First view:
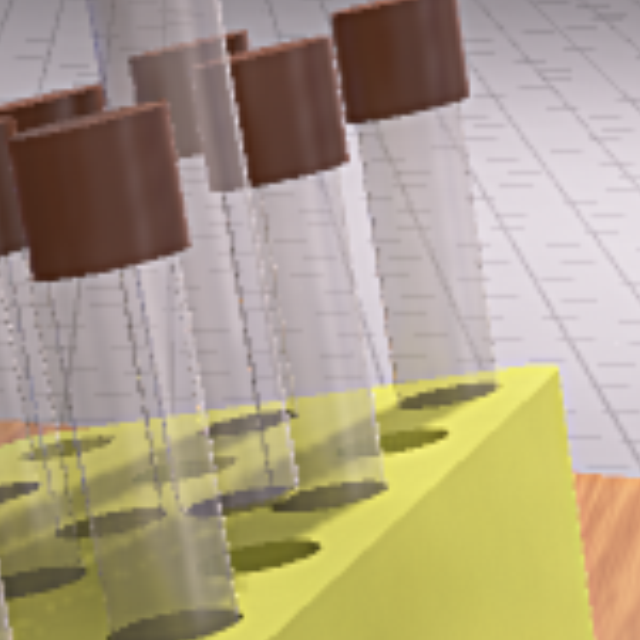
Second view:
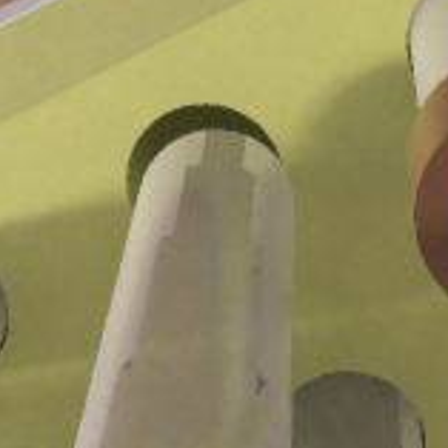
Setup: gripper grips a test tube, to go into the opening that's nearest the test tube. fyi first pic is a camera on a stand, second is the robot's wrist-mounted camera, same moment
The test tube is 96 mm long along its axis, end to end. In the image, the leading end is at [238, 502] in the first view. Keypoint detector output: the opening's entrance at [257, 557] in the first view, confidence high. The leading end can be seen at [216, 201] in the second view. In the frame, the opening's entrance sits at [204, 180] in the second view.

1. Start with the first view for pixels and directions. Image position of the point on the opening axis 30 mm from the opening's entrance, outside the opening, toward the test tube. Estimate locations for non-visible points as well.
[214, 296]
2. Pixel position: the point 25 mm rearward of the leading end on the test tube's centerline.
[200, 283]
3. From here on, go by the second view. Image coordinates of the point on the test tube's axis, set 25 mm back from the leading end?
[204, 293]
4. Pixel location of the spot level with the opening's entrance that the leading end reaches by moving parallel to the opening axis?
[220, 179]
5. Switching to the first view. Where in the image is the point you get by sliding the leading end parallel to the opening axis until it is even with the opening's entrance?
[248, 561]
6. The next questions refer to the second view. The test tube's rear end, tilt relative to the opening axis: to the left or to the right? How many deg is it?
1° right
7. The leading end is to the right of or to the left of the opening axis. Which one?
right
